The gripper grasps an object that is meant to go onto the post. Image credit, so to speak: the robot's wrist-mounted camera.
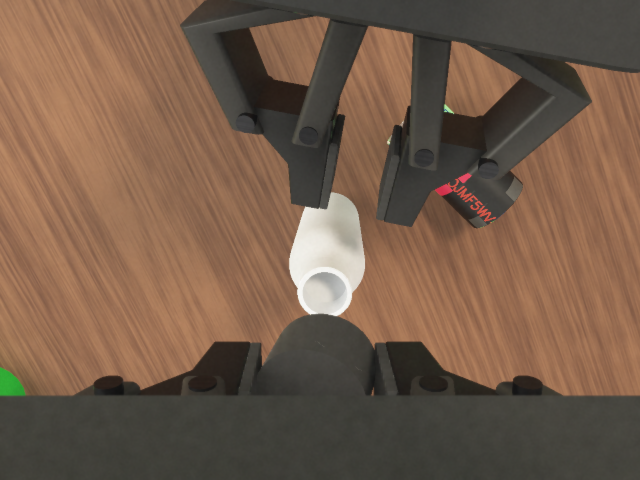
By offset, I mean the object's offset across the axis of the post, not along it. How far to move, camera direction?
1 mm away from the camera.
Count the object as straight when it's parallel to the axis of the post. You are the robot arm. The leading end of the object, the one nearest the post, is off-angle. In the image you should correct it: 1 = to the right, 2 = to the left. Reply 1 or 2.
2
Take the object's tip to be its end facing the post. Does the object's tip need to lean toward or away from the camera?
It needs to lean away from the camera.
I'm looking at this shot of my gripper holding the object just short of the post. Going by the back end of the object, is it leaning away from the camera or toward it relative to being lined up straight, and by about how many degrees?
Away from the camera, 6°
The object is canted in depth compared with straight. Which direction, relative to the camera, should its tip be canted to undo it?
Away from the camera
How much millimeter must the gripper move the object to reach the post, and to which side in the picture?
1 mm to the left
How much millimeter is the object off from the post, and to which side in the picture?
1 mm to the right
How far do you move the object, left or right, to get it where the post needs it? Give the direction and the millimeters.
1 mm left
